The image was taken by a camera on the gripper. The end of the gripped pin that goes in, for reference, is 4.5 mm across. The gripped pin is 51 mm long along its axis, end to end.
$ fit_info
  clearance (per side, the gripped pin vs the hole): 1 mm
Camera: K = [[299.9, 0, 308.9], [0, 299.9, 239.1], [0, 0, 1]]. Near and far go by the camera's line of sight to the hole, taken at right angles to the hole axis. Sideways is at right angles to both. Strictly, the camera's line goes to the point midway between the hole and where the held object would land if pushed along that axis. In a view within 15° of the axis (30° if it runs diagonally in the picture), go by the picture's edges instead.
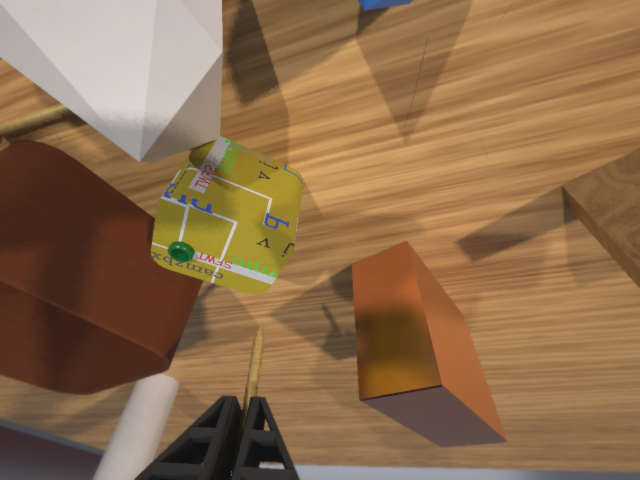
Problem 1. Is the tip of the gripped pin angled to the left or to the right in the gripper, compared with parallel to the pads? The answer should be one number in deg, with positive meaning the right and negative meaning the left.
1
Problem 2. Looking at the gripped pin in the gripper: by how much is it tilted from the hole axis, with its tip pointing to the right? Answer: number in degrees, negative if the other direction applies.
-4
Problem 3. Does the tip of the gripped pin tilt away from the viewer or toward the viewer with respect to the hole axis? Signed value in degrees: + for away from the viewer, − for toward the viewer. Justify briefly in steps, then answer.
Tip at (261, 323)
20 mm back along its center line: (253, 375)
If it were straight, that would be at (252, 372)
The difference has a component of 4.1 px away from the viewer
At about 1.13 px/mm, that's 4.1 / 1.13 = 3.6 mm
Its tail end leans asin(3.6 / 20) = 10° that way, so its tip points toward the viewer
Answer: -10
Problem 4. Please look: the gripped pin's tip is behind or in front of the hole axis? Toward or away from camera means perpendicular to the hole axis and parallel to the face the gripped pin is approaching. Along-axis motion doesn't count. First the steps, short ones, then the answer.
Tip at (261, 323), hole at (179, 254)
Gap along the axis ≈ 9.8 mm
Pushed straight in, it lands at (265, 303)
Its miss has a component of 23.8 px away from the viewer
Scale that way ≈ 1.44 px/mm
Offset = 23.8 / 1.44 = 16.5 mm
Answer: Behind
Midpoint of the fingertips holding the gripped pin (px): (247, 406)
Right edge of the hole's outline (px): (188, 257)
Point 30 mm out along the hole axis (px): (143, 328)
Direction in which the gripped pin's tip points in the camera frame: [0.06, -0.83, 0.56]
